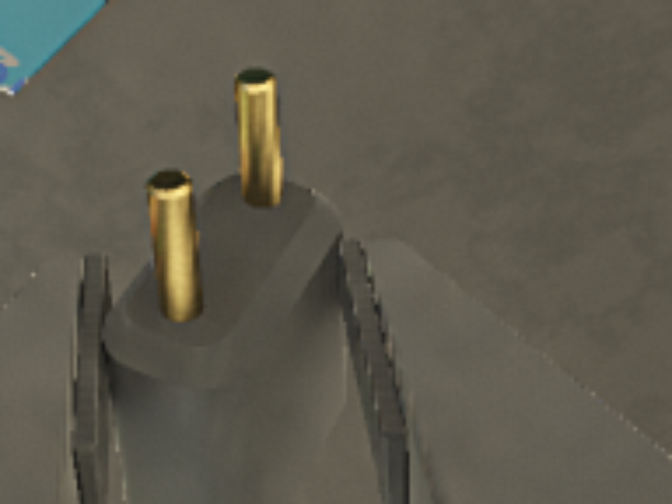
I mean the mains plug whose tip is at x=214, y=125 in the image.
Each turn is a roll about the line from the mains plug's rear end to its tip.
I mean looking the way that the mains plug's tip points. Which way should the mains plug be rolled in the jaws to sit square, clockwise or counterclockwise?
Clockwise

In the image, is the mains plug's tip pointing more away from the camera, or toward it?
Toward

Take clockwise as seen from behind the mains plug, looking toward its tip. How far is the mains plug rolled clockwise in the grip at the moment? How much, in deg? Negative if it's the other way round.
-29
